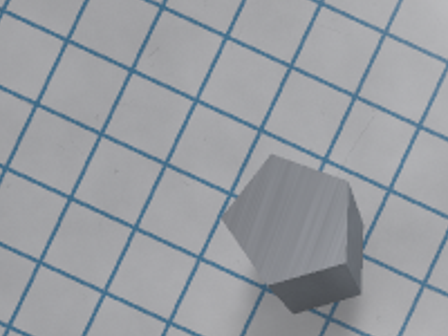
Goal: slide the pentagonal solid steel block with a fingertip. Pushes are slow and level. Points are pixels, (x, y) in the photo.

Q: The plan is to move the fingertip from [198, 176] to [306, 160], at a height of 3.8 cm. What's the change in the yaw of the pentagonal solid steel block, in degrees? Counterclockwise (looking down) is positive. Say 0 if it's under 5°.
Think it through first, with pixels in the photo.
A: In the photo, it goes mostly right.
The center of mass is at [303, 240]. Projected to the push's height, it's at [294, 225].
The push's line passes above the center of mass.
Pushing right, above the center of mass, turns it clockwise.
Answer: -34
